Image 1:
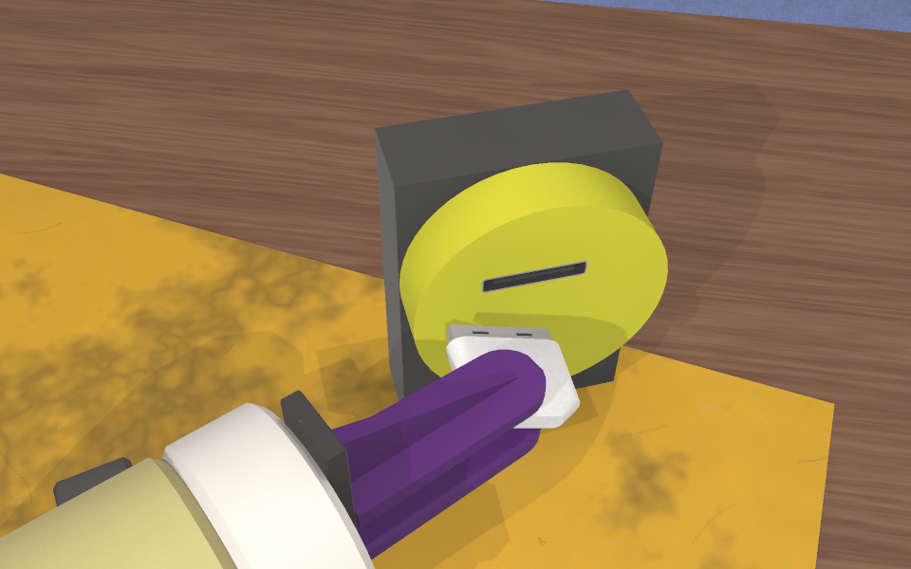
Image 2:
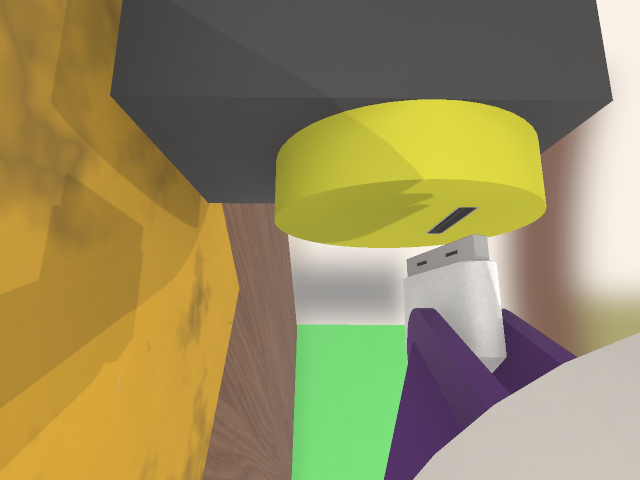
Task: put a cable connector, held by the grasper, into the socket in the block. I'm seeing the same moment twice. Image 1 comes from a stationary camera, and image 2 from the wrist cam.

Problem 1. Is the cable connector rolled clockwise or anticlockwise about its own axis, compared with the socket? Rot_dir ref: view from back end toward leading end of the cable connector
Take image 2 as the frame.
Clockwise
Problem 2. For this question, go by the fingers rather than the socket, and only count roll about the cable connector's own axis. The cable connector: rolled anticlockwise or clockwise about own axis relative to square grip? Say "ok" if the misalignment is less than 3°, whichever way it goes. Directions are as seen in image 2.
Clockwise
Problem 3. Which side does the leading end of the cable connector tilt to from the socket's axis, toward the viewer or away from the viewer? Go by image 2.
Away
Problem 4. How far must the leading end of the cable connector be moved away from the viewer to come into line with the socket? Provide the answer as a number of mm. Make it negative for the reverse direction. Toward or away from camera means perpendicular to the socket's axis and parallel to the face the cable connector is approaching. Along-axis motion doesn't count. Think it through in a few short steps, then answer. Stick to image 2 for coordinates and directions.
Image 2: leading end at (441, 248), socket at (448, 222)
Image 1: leading end at (497, 330), socket at (534, 276)
Let g be the gap along the axis, d the offset away from image 2's camera, and s the offset to the right in image 2
s ≈ -2.8 mm
In image 2 it looks 7.9 mm out along the axis: 0.97 g + 0.24 d = 7.9
In image 1 it looks -18.1 mm across the axis (right is positive): 1.0 d + 0.02 s = -18.1
Solving: g = 12.6 mm, d = -18.0 mm
Answer: 18.0
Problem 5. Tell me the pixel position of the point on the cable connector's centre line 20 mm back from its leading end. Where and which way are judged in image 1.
(513, 378)
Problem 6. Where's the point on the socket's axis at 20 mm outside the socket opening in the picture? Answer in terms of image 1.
(554, 321)
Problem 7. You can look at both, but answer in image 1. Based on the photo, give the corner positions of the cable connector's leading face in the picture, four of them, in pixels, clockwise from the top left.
(450, 323), (548, 328), (543, 337), (445, 333)
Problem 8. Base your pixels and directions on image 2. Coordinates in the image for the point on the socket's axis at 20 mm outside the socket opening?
(452, 278)
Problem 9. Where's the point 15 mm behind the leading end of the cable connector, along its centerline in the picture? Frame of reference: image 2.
(445, 298)
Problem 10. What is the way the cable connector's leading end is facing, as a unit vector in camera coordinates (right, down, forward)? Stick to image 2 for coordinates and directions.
[0.00, -0.97, 0.25]
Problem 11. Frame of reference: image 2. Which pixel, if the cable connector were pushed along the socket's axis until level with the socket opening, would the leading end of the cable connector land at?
(439, 208)
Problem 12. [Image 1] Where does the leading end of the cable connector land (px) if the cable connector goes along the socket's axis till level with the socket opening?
(487, 303)
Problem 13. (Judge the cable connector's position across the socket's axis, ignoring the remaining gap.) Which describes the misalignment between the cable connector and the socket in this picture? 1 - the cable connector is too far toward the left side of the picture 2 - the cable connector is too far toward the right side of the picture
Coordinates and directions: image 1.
1
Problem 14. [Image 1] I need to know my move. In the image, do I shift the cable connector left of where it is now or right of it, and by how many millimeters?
Right of it, 18.0 mm
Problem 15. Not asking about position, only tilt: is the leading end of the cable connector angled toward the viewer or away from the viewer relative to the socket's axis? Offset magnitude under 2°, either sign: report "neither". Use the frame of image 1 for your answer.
neither
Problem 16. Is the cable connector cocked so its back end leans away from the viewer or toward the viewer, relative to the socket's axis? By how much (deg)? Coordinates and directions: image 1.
1° toward
